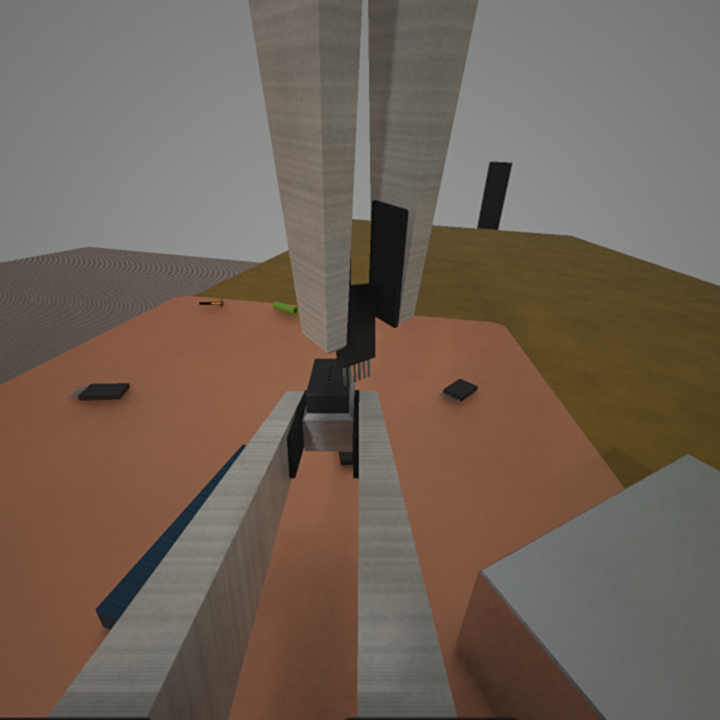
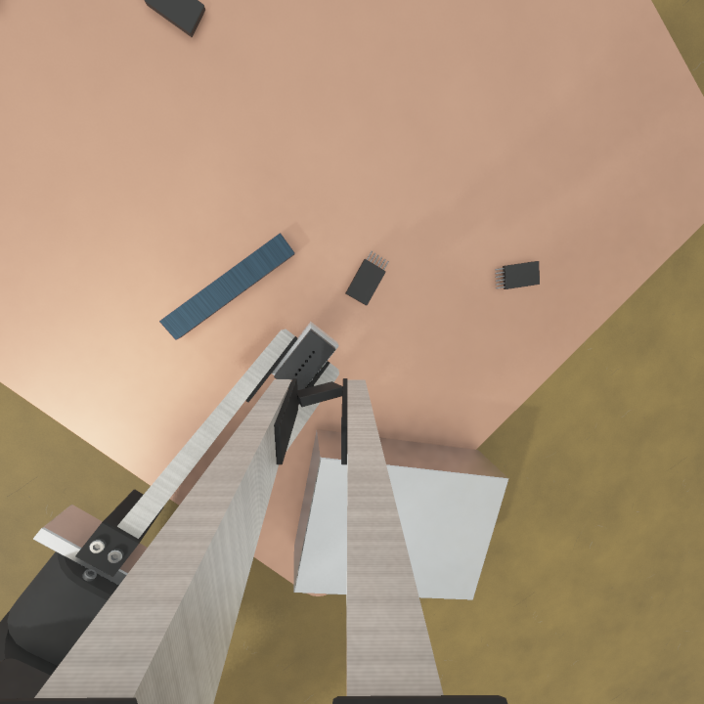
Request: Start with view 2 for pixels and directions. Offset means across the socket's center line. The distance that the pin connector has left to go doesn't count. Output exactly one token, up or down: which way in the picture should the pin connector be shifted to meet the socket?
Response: up
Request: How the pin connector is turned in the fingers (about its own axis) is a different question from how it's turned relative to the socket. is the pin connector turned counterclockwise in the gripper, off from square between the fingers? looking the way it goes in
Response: yes
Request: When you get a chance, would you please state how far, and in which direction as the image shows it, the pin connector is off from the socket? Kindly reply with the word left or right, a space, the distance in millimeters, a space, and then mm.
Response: right 3.5 mm
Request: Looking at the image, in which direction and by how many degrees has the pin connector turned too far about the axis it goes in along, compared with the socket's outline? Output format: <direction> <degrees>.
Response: clockwise 39
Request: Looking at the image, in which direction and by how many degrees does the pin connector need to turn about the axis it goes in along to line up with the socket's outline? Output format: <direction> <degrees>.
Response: counterclockwise 39
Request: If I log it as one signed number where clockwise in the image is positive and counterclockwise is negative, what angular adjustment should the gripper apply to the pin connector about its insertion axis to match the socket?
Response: -39°
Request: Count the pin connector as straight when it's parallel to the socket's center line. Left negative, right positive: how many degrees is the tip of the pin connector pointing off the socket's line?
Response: -6°
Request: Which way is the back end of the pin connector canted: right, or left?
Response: It's canted right.
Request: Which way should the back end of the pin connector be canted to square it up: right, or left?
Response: It should be canted left.
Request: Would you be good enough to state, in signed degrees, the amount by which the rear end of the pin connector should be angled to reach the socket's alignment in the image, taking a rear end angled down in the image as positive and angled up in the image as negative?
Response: +10°
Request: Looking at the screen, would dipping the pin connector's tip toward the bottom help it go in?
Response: No
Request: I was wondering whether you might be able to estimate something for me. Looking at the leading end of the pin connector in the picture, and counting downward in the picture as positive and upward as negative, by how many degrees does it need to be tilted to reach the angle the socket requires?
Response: -10°
